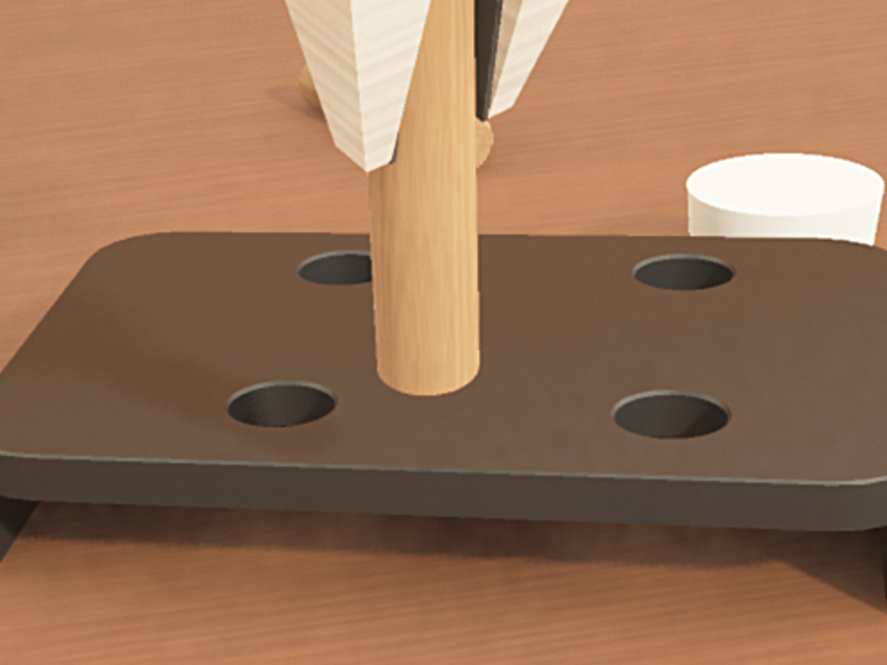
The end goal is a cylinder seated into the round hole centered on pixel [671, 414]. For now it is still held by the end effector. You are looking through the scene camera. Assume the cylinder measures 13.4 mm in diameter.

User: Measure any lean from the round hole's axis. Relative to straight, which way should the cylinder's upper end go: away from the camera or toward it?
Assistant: Its upper end should go away from the camera.
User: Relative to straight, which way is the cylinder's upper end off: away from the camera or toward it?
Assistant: Its upper end is off toward the camera.
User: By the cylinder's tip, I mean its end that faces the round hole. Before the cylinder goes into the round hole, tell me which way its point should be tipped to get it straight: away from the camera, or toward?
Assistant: Toward
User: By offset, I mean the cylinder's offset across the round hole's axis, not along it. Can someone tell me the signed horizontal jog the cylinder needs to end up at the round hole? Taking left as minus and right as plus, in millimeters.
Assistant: +33.5 mm
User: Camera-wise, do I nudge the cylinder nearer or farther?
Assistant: farther
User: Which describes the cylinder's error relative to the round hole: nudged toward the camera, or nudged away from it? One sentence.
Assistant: It's nudged toward the camera.
